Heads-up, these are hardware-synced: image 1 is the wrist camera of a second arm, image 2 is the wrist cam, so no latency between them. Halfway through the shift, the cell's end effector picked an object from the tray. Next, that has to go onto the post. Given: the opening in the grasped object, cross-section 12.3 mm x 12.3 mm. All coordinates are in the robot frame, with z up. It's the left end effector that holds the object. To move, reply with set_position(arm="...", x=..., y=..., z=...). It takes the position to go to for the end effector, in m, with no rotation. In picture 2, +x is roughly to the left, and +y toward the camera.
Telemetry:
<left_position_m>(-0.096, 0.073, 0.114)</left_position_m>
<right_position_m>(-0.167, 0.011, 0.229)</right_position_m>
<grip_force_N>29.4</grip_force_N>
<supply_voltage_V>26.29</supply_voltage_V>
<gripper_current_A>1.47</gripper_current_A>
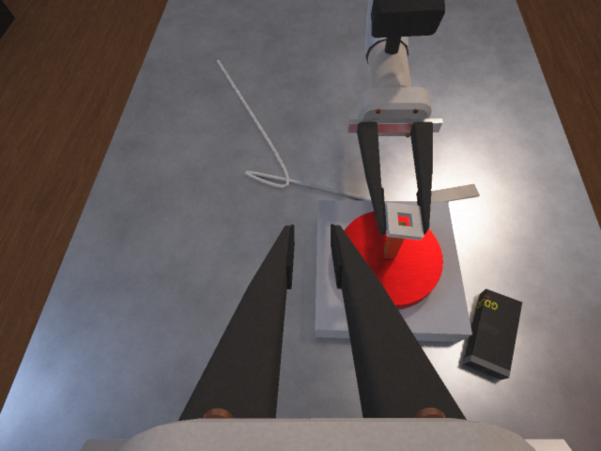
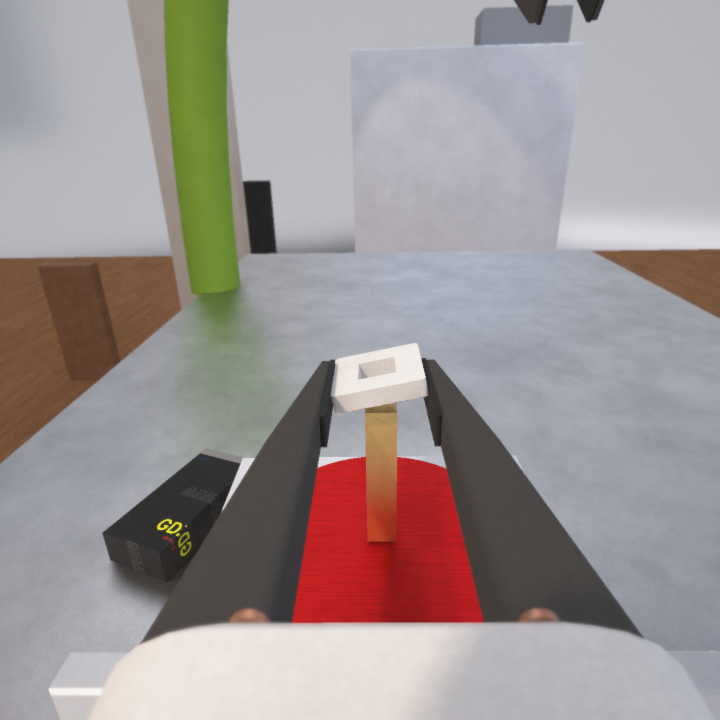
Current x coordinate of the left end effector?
-0.096
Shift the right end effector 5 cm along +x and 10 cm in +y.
set_position(arm="right", x=-0.117, y=0.111, z=0.229)
